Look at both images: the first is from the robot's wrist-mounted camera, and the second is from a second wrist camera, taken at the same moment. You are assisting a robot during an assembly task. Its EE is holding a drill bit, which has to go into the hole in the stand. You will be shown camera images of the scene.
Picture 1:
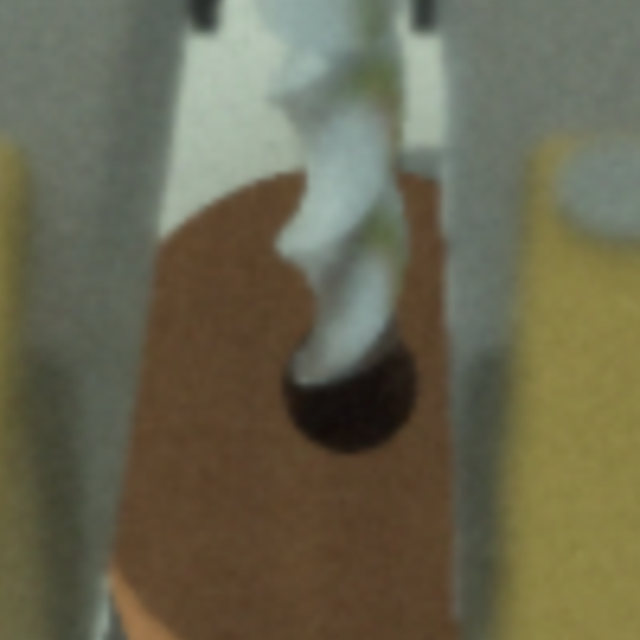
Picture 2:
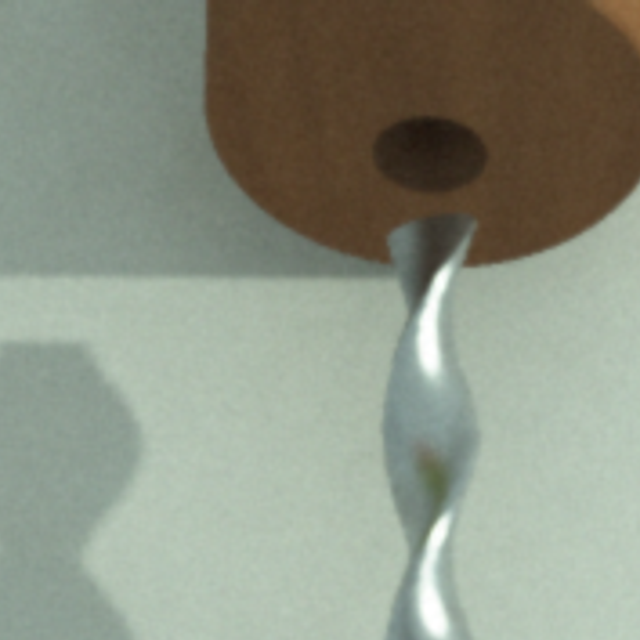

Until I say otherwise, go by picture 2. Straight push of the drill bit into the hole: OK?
Yes. It's lined up and straight, so slide it straight in.
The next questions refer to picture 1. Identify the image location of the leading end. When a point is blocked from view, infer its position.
(346, 349)
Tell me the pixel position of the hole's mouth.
(350, 383)
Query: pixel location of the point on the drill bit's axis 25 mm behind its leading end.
(340, 212)
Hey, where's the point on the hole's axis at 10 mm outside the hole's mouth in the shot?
(348, 336)
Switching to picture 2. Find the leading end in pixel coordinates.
(431, 230)
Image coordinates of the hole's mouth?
(429, 156)
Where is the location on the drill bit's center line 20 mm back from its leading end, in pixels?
(431, 436)
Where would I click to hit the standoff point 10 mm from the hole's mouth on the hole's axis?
(429, 258)
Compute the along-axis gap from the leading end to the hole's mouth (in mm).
7 mm
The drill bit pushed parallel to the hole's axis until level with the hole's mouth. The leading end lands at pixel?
(431, 157)
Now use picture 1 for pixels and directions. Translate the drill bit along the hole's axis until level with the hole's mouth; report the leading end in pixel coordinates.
(347, 383)
